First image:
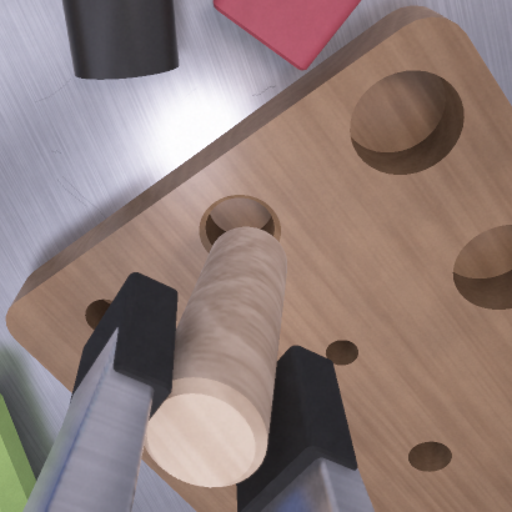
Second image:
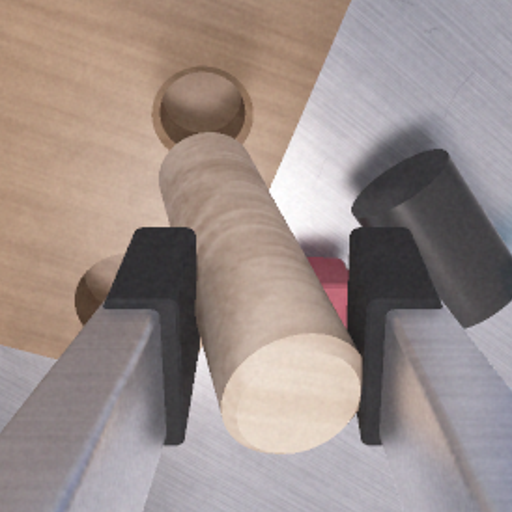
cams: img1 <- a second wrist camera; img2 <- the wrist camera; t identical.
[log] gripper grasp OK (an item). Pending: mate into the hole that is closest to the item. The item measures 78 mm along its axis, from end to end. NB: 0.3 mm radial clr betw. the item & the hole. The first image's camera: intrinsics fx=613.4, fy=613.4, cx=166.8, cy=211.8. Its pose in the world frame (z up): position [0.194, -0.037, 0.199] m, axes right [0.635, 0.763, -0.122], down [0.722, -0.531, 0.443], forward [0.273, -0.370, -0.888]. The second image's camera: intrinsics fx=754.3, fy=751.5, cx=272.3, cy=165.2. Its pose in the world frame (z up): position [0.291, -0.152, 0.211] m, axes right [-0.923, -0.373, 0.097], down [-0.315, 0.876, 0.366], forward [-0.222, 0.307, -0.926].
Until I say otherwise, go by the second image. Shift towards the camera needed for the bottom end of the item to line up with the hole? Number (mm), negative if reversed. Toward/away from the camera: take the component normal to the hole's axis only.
5.6
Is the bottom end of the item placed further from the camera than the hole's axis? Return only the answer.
Yes
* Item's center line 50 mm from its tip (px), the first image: (223, 354)
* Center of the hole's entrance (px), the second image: (202, 115)
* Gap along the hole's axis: 26.6 mm
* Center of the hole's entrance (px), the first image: (239, 231)
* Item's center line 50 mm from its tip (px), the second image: (254, 295)
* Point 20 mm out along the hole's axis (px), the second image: (203, 141)
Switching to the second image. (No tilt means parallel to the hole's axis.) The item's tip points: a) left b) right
a
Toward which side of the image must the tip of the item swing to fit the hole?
Right
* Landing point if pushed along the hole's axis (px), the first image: (248, 218)
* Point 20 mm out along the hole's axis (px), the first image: (238, 263)
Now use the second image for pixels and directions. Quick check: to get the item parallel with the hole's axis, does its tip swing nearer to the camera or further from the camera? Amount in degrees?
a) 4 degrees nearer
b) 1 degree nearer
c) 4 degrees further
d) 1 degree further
c
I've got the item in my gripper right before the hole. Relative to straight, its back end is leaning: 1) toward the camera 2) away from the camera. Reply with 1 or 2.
2
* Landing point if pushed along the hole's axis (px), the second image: (203, 135)
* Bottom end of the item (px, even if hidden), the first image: (248, 261)
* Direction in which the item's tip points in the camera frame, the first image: [0.23, -0.31, 0.92]
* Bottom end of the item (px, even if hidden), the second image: (205, 173)
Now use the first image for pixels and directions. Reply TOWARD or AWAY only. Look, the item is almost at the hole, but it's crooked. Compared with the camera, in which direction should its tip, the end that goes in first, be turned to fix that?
TOWARD
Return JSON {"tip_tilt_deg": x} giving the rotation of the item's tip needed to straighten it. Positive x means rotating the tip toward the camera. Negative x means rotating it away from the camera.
{"tip_tilt_deg": 8}
